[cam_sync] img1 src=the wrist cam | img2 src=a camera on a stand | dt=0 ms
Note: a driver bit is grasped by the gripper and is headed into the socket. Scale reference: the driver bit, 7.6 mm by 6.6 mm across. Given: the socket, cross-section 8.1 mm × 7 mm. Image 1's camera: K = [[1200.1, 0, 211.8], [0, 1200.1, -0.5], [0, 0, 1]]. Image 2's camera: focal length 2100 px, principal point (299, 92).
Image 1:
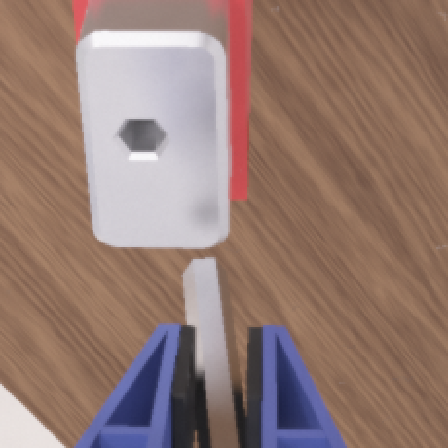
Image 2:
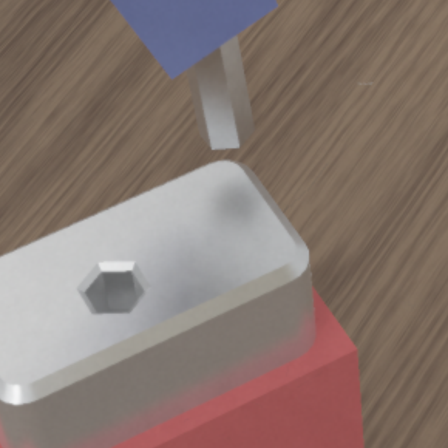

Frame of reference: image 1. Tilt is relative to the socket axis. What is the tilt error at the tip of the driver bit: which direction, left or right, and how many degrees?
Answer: Left, 7°

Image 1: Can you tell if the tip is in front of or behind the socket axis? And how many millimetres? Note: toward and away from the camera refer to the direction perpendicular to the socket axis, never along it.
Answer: 21.6 mm behind

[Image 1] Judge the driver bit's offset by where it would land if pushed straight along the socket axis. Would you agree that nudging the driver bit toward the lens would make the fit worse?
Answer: No

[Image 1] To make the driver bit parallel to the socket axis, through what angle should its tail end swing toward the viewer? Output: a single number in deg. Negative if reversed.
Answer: -1

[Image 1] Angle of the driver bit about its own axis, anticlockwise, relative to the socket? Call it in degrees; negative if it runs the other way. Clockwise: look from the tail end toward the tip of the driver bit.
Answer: 0

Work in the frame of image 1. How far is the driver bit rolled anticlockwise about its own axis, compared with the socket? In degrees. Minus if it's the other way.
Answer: 0
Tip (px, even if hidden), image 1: (204, 271)
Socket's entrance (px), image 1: (141, 139)
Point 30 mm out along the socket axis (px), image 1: (122, 264)
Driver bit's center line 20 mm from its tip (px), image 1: (214, 359)
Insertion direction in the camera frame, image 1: [0.04, -0.52, 0.86]
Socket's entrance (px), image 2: (113, 287)
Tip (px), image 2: (227, 134)
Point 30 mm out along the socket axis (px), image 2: (83, 135)
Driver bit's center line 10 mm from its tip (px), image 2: (216, 79)
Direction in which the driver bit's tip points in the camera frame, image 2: [0.13, 0.75, 0.64]
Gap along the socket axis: 7.0 mm
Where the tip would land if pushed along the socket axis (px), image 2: (232, 168)
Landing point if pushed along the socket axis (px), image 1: (206, 243)

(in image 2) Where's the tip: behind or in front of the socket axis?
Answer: Behind

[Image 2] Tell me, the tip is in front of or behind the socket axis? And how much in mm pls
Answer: 17.3 mm behind
